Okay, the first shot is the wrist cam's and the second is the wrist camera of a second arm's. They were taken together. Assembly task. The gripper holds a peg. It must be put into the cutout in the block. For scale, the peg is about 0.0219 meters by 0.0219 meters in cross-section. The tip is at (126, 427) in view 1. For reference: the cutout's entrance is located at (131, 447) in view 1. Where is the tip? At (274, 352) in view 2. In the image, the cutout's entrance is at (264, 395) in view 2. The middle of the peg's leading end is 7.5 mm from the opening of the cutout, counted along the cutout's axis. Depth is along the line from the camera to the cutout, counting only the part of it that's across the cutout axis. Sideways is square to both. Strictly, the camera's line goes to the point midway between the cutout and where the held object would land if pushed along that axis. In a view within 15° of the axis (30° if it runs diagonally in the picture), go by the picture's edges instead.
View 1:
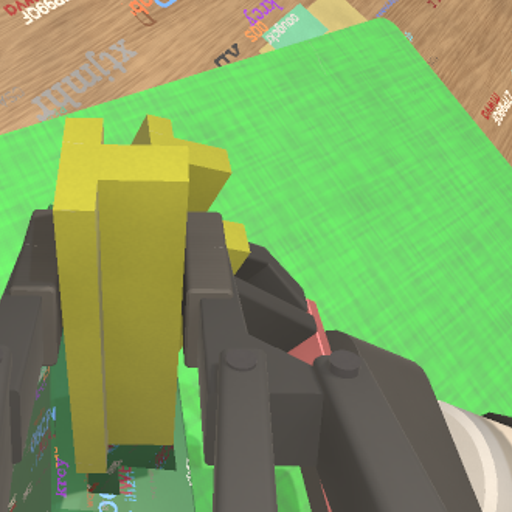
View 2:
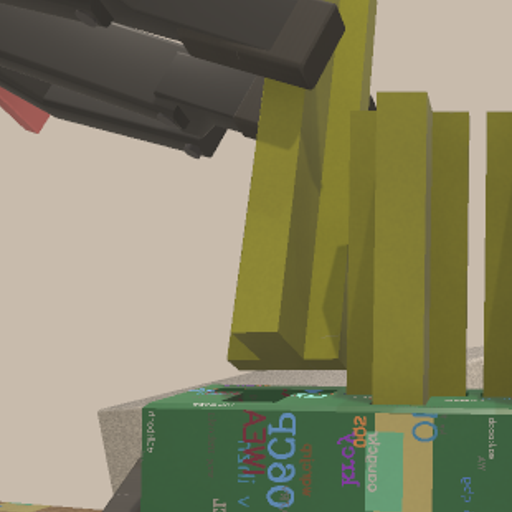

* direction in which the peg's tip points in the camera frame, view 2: [-0.04, 0.93, -0.38]
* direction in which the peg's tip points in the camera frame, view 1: [-0.03, 0.78, 0.63]
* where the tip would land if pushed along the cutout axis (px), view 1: (115, 442)

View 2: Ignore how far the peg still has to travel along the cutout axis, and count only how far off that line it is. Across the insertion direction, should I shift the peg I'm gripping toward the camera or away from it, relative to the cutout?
I should shift it toward the camera.
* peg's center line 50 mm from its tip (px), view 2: (301, 120)

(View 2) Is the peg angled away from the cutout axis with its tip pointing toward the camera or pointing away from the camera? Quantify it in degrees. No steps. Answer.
toward, 20.8 degrees
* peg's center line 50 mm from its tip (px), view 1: (125, 299)
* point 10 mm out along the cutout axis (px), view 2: (265, 339)

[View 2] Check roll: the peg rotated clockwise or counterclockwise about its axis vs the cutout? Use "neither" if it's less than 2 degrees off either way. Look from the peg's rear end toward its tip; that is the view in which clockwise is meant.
clockwise

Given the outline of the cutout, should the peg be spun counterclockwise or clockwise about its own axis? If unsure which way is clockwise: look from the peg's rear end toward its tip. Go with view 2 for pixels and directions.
counterclockwise

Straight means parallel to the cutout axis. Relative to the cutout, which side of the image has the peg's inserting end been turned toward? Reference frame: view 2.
Left

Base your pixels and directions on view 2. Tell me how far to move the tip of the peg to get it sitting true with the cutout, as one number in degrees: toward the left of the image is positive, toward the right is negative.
-5.4°
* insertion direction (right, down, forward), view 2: [-0.01, 1.00, -0.01]
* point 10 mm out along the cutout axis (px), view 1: (146, 426)
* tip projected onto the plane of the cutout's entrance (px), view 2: (274, 393)

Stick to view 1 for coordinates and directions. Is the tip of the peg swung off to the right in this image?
Yes.
